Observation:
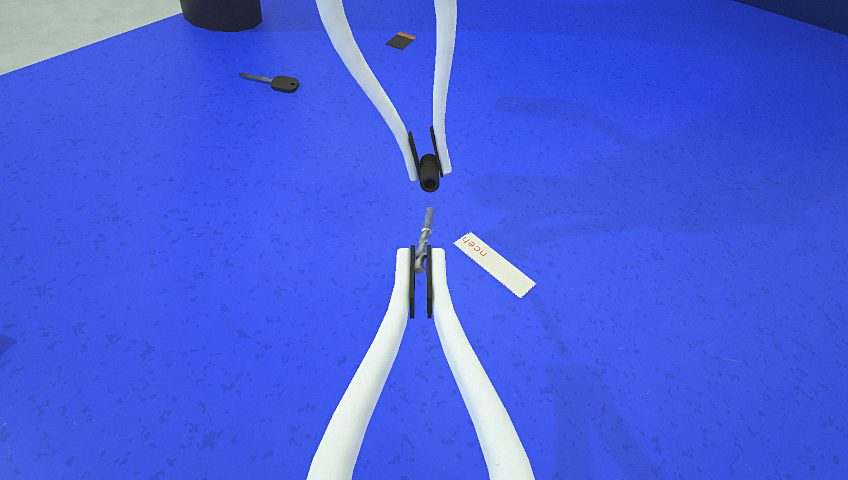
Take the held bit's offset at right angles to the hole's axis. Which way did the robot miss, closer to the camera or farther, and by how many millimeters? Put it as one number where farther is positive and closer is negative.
-3 mm

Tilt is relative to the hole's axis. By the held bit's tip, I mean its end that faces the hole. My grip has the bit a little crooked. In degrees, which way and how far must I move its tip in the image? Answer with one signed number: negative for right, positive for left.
5°

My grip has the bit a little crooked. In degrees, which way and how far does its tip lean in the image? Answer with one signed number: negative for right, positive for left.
-5°

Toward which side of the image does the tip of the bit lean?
Right

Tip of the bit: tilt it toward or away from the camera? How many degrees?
Toward, 17°

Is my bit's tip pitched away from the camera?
Yes.

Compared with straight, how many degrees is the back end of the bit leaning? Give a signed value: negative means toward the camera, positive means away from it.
-17°
